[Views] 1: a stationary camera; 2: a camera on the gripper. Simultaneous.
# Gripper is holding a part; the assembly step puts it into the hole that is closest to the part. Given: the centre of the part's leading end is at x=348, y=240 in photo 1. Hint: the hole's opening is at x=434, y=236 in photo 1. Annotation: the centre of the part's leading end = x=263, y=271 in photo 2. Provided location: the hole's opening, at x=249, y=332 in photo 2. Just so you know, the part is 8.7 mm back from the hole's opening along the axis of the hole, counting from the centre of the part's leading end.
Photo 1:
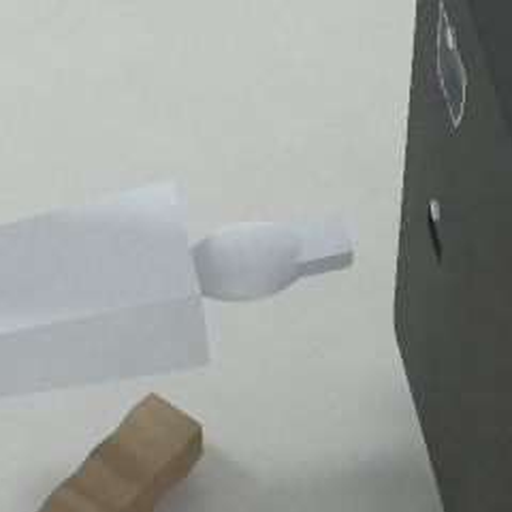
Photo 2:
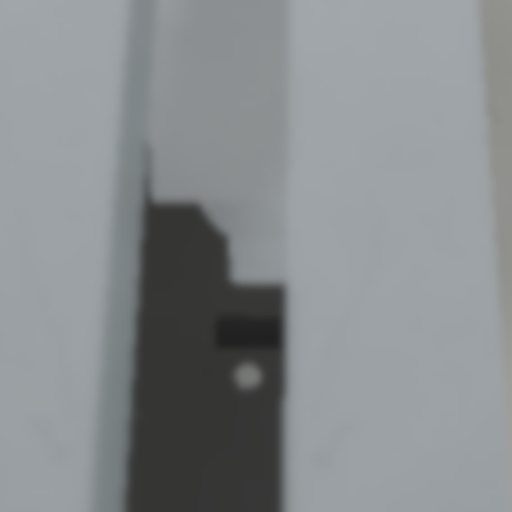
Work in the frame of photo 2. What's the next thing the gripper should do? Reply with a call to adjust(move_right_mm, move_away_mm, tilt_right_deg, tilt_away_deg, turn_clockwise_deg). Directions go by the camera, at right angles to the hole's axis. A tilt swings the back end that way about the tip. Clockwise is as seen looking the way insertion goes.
adjust(-1.3, 0.1, 1, -2, 0)
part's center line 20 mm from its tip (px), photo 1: x=154, y=281
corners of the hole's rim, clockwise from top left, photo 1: x=429, y=205, x=441, y=247, x=439, y=267, x=427, y=225
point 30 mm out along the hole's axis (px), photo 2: x=239, y=94
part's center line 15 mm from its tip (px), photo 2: x=254, y=145
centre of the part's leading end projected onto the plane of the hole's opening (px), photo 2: x=265, y=332
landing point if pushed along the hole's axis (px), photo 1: x=431, y=226
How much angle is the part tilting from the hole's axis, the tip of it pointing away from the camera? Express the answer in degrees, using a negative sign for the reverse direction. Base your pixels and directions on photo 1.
-1
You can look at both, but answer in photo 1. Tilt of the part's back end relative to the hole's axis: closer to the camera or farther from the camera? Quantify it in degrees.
1 degree farther
